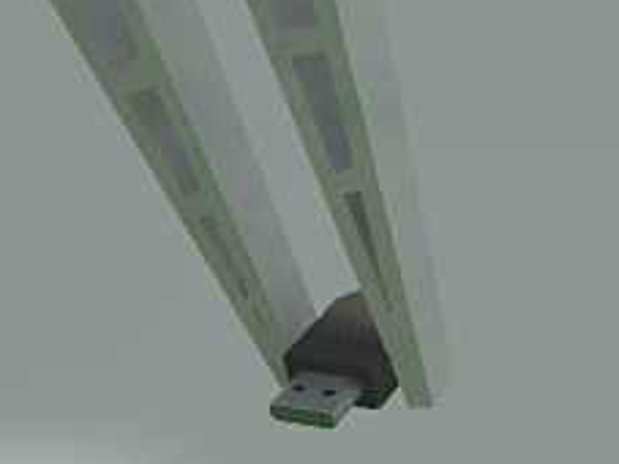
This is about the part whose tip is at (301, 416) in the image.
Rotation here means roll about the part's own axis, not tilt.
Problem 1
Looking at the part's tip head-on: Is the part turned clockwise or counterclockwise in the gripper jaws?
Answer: Clockwise
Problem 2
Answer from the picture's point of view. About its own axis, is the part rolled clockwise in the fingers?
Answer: Yes
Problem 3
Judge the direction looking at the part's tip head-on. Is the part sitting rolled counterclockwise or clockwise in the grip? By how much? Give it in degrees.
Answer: 13.1° clockwise
